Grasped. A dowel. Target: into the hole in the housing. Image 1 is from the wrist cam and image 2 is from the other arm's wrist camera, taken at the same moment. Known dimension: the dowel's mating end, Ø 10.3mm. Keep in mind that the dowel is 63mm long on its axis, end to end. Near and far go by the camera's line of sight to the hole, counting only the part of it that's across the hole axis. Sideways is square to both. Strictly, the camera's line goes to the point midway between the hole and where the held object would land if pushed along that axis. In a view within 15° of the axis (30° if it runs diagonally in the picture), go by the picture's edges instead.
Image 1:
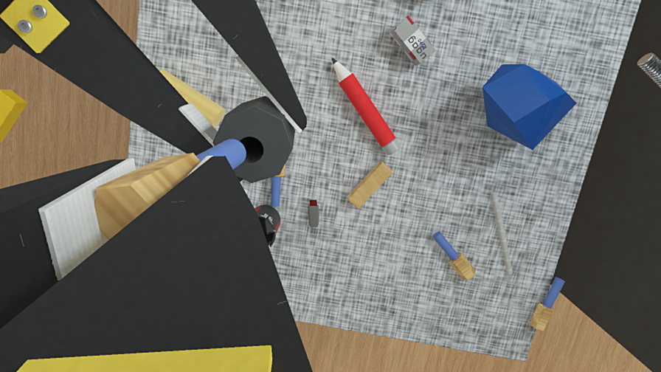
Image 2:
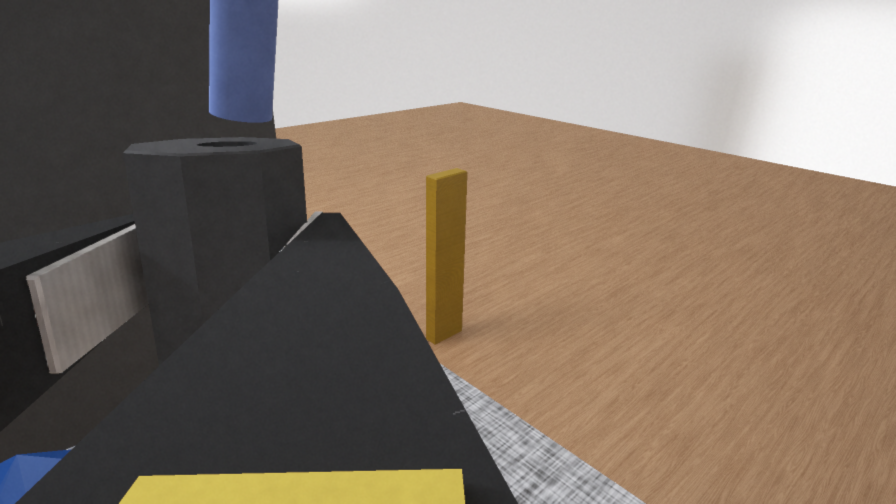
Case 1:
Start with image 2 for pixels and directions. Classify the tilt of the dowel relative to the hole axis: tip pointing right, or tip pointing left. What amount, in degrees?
7° left
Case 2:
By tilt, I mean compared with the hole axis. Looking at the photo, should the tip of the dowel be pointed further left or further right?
It should be pointed further right.
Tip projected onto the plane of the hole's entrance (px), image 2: (244, 146)
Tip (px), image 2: (241, 114)
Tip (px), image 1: (233, 152)
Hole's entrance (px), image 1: (250, 149)
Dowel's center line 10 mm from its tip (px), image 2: (243, 54)
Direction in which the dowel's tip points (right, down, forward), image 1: [0.15, -0.32, 0.94]
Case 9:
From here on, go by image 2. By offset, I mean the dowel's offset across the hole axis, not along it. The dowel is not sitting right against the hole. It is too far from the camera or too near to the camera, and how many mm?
Too near to the camera, by 5 mm.
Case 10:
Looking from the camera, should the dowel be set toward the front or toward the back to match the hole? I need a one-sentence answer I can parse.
It should be set toward the back.
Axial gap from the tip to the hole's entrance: 5 mm
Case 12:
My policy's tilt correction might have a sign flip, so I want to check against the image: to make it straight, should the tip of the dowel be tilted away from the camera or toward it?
The tip should be tilted toward the camera.
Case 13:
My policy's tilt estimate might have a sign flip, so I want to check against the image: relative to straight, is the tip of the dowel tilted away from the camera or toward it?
The tip is tilted away from the camera.
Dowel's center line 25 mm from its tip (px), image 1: (202, 171)
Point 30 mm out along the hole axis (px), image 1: (237, 170)
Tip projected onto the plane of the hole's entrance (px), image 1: (235, 149)
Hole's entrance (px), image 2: (227, 143)
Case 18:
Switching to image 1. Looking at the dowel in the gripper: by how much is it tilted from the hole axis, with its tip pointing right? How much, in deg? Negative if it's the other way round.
12
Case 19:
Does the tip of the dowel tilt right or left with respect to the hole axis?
Right
